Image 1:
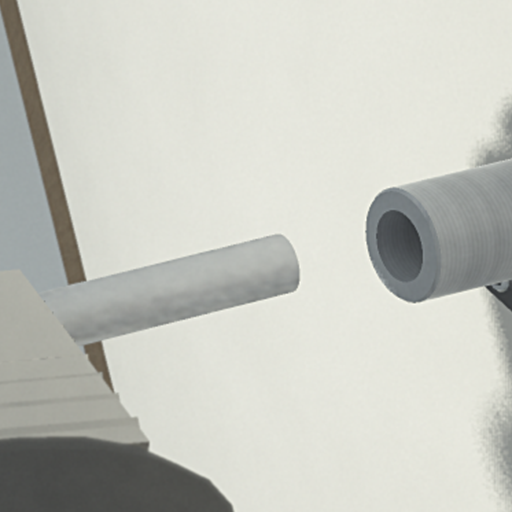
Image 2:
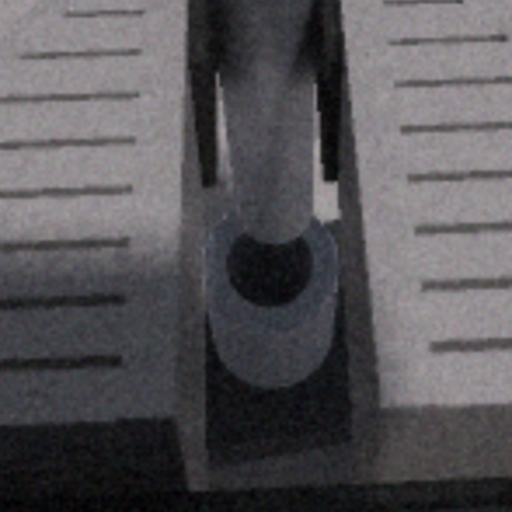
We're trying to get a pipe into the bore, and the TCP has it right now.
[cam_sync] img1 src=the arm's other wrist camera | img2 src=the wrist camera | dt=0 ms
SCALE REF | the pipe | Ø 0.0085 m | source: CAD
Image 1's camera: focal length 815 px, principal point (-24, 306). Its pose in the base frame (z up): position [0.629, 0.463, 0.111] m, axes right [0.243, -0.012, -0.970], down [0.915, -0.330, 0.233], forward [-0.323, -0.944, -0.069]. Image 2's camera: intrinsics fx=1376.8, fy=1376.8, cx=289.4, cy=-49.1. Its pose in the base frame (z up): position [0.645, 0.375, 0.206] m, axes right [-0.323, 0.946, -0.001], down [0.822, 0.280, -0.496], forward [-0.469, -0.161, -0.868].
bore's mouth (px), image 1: (398, 246)
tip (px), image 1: (284, 263)
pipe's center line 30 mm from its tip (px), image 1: (78, 314)
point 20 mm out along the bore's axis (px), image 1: (264, 279)
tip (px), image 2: (274, 207)
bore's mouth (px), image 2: (269, 264)
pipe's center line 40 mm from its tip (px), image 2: (265, 50)
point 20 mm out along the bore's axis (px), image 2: (267, 208)
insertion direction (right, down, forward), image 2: [0.00, 0.50, 0.87]
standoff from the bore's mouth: 16.6 mm
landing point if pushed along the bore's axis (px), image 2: (276, 253)
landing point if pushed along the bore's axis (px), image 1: (395, 236)

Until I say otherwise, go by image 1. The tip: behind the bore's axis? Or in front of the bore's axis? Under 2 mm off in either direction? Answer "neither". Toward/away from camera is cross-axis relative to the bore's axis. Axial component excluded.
neither
